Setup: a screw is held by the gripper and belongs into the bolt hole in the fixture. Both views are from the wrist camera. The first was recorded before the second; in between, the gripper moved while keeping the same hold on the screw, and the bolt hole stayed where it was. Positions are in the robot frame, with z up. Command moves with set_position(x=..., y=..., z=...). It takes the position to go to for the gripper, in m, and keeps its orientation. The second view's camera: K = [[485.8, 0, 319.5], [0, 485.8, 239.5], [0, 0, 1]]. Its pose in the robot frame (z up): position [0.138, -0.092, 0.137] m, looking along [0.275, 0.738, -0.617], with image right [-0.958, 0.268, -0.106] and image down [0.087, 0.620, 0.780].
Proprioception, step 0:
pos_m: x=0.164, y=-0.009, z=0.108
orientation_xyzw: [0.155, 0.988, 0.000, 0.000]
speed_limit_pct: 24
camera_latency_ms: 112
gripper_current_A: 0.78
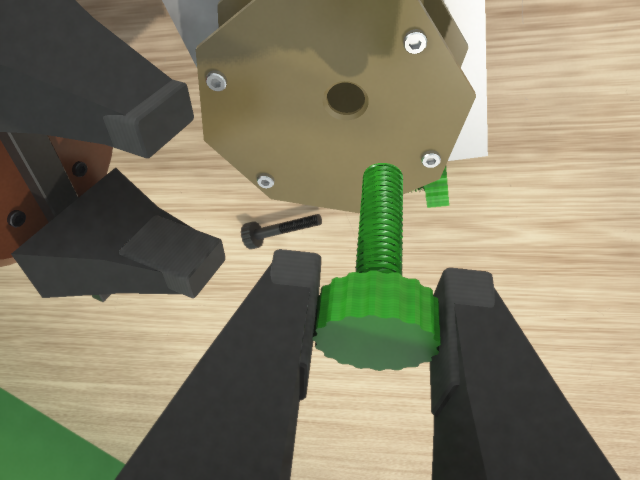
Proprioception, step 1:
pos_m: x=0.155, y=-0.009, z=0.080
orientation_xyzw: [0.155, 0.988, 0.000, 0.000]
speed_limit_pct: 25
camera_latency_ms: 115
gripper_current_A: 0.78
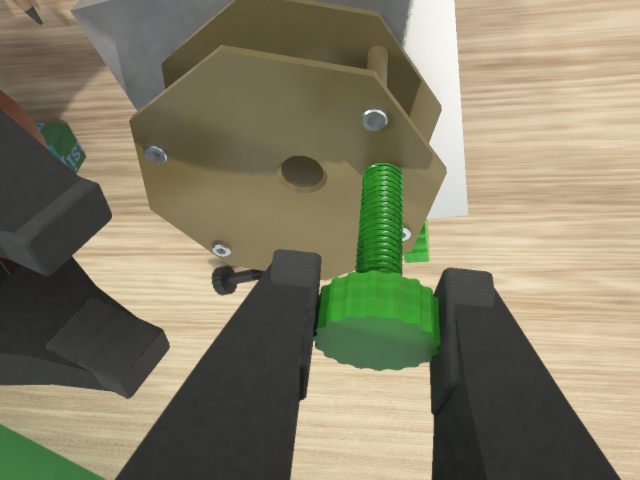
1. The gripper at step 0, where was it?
x=0.164, y=-0.009, z=0.108

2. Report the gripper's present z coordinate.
0.080 m
